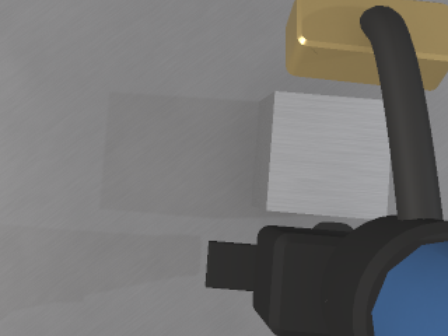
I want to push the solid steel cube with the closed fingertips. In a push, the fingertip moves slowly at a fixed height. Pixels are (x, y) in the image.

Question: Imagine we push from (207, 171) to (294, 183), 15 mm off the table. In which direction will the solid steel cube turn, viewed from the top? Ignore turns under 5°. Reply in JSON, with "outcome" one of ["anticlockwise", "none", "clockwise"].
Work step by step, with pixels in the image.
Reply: In the image, it goes mostly right.
The center of mass is at (318, 156). Projected to the push's height, it's at (312, 157).
The push's line passes below the center of mass.
Pushing right, below the center of mass, turns it counterclockwise.
Answer: {"outcome": "anticlockwise"}
